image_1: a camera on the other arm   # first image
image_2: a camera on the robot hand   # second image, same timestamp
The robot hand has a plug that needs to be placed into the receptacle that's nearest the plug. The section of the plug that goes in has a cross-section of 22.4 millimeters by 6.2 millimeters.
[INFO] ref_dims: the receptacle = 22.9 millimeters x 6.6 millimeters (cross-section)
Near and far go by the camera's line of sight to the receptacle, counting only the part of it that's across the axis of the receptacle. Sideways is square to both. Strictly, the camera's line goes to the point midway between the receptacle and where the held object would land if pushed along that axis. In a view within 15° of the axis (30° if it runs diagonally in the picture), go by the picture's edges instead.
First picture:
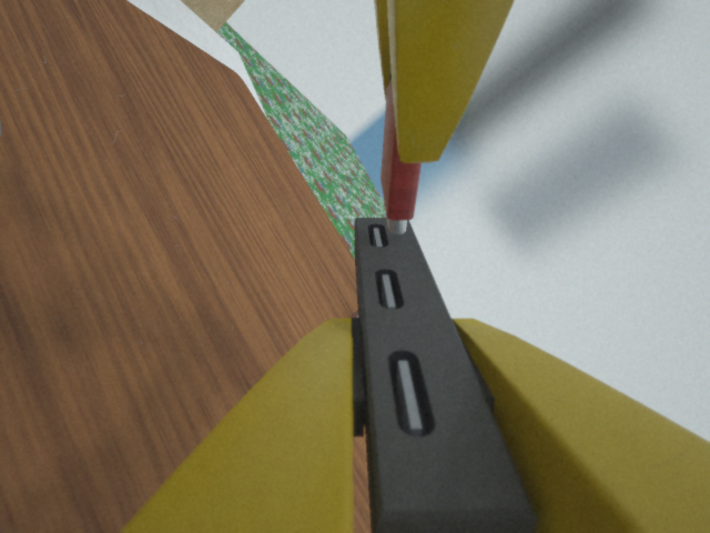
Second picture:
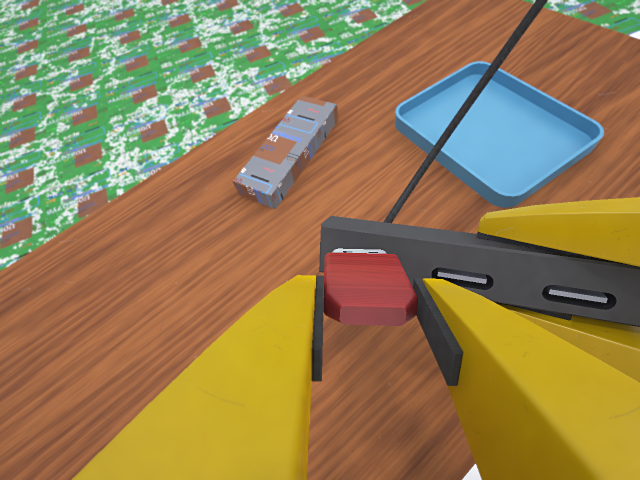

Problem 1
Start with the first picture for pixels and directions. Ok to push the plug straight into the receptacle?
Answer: No. Tilt the plug's back end 2 deg left and 17 deg farther from the camera, pivoting on its leading end. Move the plug 5.6 mm left and 0.9 mm closer to the camera. Then slide it straight in.

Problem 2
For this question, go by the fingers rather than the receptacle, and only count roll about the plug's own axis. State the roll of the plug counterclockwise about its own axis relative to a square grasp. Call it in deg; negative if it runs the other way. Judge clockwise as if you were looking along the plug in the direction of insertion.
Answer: 0
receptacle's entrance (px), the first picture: (377,234)
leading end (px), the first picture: (394,215)
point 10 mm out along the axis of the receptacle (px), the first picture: (378,208)
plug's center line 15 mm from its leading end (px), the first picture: (398,178)
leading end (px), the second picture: (359,256)
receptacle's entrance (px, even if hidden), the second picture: (362,262)
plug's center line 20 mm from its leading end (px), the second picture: (363,277)
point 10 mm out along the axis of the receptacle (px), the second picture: (357,271)
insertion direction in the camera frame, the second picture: [0.32, -0.30, 0.90]
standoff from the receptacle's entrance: 7.4 mm
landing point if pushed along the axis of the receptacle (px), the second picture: (363,250)
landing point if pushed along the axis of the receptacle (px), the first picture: (393,234)
